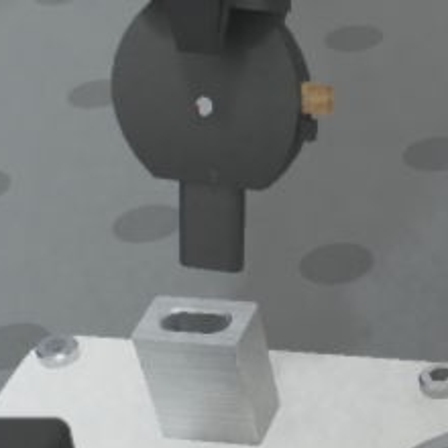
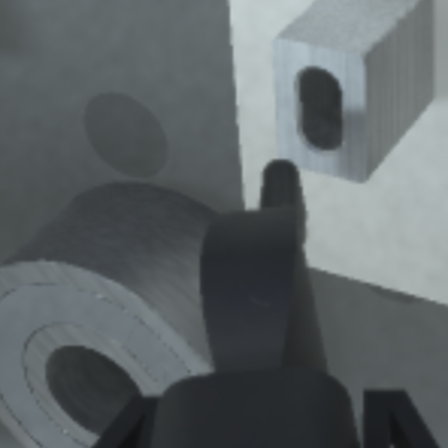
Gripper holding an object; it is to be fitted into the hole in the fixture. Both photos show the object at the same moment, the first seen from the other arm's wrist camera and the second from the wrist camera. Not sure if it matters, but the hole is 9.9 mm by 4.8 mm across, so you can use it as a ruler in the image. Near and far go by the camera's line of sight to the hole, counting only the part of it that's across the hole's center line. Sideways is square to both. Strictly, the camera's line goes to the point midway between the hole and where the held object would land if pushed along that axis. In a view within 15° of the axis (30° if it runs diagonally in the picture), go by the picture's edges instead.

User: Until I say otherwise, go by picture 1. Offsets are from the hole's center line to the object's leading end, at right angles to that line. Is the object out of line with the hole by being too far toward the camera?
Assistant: Yes
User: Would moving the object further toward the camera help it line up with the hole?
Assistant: No
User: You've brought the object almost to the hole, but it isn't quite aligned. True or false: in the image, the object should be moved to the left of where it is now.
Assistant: True
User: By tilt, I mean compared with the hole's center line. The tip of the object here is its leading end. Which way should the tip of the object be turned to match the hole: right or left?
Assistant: Right
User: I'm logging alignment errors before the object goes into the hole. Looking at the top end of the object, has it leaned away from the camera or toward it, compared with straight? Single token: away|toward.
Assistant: away
